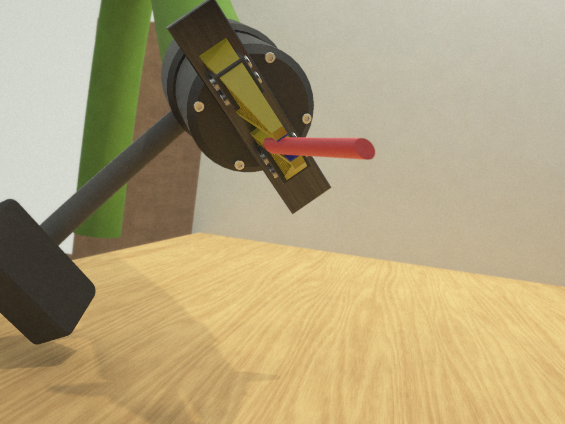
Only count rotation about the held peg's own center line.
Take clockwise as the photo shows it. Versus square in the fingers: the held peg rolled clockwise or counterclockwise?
counterclockwise

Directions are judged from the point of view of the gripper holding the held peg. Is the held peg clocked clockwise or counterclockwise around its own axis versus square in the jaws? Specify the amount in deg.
18° clockwise

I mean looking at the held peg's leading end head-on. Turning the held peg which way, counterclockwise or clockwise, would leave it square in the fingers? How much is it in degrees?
18° clockwise

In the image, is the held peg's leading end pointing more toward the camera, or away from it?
toward
